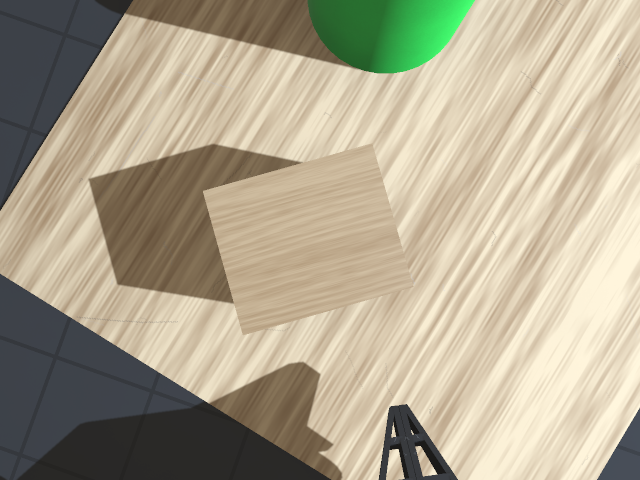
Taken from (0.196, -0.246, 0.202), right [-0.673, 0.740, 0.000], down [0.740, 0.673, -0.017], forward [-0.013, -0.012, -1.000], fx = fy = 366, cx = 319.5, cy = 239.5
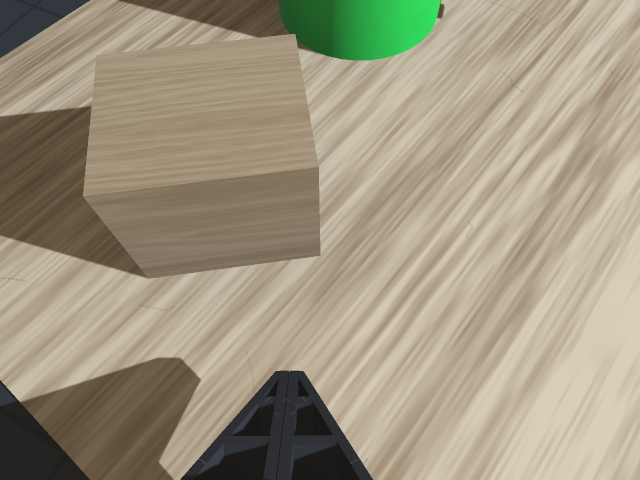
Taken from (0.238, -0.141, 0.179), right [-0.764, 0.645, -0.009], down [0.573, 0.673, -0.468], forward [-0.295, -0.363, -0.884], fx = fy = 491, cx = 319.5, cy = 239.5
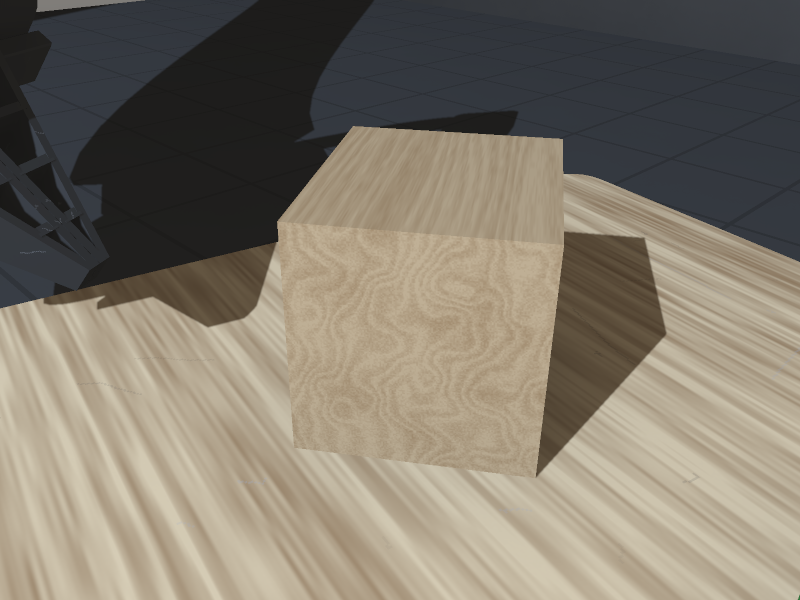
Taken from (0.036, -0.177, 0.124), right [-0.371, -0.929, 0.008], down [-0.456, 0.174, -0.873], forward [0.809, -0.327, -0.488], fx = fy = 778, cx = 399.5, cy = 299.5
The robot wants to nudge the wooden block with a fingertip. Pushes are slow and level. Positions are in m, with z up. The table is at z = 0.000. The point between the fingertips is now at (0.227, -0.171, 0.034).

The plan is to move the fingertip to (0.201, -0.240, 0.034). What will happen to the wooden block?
It slides along with almost no turn.

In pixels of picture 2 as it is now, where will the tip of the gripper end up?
(225, 183)

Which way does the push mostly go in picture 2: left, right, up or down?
up

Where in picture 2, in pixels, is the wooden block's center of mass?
(217, 163)

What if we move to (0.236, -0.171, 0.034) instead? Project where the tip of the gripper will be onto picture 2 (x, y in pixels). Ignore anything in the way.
(262, 405)

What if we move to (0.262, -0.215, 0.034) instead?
(106, 346)

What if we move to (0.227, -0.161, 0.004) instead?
(314, 424)

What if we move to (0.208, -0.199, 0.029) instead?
(281, 281)

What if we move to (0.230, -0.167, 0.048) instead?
(283, 389)

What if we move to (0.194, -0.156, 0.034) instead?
(406, 349)

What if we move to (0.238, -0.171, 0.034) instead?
(259, 408)

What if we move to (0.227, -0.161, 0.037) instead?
(310, 407)
